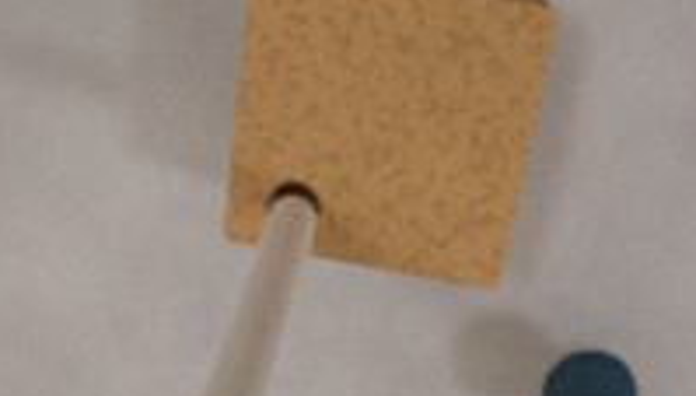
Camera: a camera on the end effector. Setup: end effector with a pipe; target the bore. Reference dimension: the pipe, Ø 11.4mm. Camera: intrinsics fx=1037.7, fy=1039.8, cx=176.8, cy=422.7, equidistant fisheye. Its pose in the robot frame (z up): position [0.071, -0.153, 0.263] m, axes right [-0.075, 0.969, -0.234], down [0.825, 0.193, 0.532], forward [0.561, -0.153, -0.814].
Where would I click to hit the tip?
(293, 218)
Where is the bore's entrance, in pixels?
(294, 206)
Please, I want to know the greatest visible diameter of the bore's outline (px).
54
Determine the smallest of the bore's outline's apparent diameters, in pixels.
49
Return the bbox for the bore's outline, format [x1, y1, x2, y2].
[267, 181, 320, 231]
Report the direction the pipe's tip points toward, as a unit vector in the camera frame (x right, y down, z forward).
[0.21, -0.51, 0.83]
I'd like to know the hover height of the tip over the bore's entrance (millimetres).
7
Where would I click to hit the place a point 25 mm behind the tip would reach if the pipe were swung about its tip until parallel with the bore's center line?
(277, 258)
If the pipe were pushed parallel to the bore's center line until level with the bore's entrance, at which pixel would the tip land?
(297, 207)
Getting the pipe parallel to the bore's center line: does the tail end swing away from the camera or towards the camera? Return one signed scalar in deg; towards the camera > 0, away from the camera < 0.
-2
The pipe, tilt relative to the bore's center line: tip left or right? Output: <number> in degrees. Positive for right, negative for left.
-1
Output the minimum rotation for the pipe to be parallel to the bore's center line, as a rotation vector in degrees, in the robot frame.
[1, 2, 0]
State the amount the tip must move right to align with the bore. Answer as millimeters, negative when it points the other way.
-1
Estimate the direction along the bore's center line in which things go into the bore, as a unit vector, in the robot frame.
[0.00, 0.00, -1.00]
